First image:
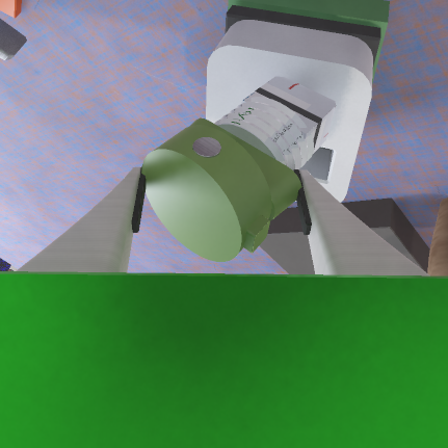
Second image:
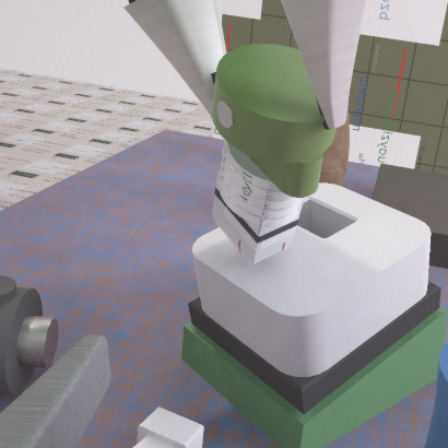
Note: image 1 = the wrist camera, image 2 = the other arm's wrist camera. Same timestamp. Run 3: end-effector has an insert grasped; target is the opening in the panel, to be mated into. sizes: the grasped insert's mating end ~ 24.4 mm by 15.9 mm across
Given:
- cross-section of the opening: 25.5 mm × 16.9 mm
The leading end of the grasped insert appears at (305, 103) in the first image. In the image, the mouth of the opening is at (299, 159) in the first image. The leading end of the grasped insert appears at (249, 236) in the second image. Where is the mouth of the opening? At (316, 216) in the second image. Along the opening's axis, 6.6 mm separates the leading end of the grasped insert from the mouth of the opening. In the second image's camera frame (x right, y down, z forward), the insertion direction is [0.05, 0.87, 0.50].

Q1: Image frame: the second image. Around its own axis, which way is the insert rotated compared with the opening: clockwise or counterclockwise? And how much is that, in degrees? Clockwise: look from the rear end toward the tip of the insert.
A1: 3 degrees clockwise

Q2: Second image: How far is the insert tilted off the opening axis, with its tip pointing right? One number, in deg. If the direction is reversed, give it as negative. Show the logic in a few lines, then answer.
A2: Tip at (249, 236)
50 mm back along its center line: (273, 121)
If it were straight, that would be at (234, 96)
The difference has a component of 38.8 px right
At about 3.44 px/mm, that's 38.8 / 3.44 = 11.3 mm
Its rear end leans asin(11.3 / 50) = 13° that way, so its tip points left
Answer: -13

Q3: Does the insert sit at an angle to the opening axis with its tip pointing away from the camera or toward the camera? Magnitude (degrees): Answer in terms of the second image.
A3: 17 degrees away

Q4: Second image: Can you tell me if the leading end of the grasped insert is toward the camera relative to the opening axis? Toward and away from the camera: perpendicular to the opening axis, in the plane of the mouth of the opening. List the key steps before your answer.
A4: The second image: tip at (249, 236), opening at (316, 216)
The first image: tip at (305, 103), opening at (299, 159)
Let g be the gap along the axis, d the offset away from the second image's camera, and s the offset to the right in the second image
s ≈ -24.5 mm
In the second image it looks -6.0 mm out along the axis: 0.86 g + 0.51 d + 0.03 s = -6.0
In the first image it looks -2.5 mm across the axis (right is positive): 0.8 d - 0.6 s = -2.5
Solving: g = 6.6 mm, d = -21.5 mm
Answer: Yes

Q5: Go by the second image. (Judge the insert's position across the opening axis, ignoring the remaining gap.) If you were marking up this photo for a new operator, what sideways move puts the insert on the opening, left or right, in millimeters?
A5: Right, 24.5 mm

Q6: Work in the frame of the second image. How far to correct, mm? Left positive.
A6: -24.5 mm
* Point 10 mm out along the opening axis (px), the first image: (295, 176)
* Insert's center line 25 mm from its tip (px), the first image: (267, 136)
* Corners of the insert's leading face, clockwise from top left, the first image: (284, 76), (335, 101), (326, 131), (278, 106)
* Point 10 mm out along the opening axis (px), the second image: (315, 193)
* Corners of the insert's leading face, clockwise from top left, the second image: (216, 223), (248, 210), (283, 249), (251, 265)
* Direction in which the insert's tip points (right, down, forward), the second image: [-0.20, 0.69, 0.70]
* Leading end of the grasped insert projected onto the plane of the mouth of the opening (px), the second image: (251, 252)
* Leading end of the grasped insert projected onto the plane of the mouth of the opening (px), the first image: (307, 94)
